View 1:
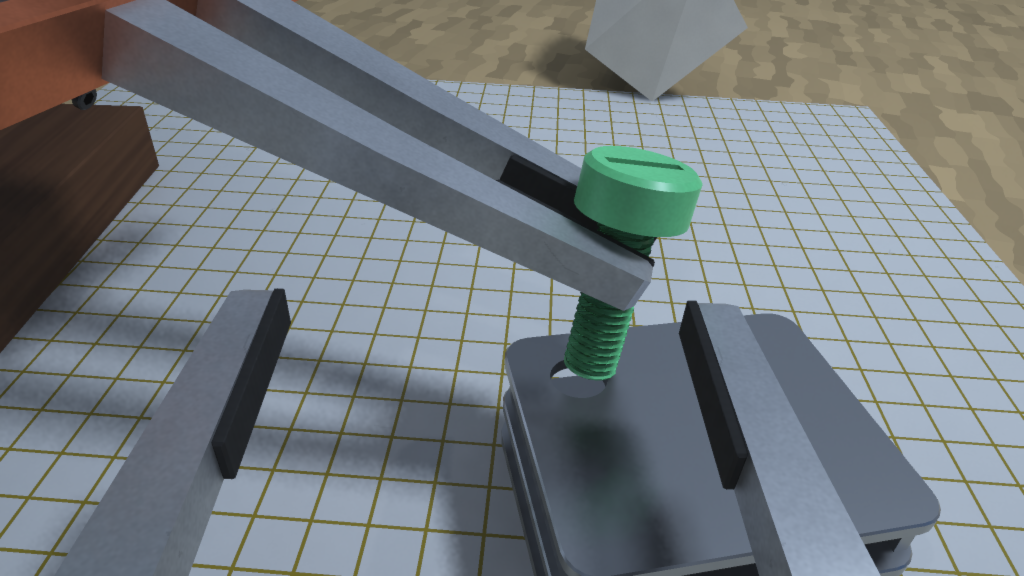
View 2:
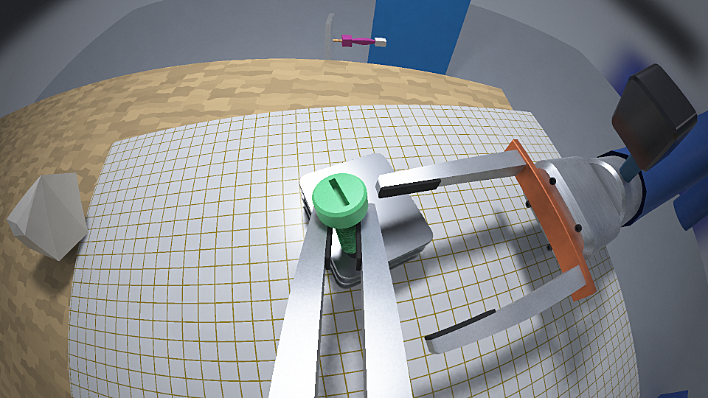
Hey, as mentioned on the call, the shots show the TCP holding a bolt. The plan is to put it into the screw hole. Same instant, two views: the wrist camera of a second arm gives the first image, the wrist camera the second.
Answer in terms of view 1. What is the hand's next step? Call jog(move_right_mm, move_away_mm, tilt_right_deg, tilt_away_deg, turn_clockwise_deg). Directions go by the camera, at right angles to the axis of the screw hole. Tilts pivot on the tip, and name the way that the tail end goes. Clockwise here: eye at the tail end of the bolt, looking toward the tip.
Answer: jog(-1.9, -2.8, -6, -10, 0)
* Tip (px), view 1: (589, 365)
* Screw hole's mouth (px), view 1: (578, 377)
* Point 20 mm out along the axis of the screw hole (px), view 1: (588, 304)
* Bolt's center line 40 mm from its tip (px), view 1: (636, 194)
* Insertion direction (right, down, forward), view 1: [-0.04, 0.80, 0.59]
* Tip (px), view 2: (351, 244)
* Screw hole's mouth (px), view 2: (356, 248)
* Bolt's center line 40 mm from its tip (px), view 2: (340, 201)
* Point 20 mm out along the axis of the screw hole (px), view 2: (360, 233)
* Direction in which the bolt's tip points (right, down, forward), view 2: [0.10, 0.60, 0.80]
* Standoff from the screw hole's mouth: 0.0013 m
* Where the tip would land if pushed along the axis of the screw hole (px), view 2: (351, 245)
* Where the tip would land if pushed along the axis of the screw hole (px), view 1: (588, 369)

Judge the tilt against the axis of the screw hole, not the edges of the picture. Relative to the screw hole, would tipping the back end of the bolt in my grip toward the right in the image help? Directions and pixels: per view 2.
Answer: Yes

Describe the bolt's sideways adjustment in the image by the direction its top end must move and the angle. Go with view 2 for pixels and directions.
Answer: Right, 12°
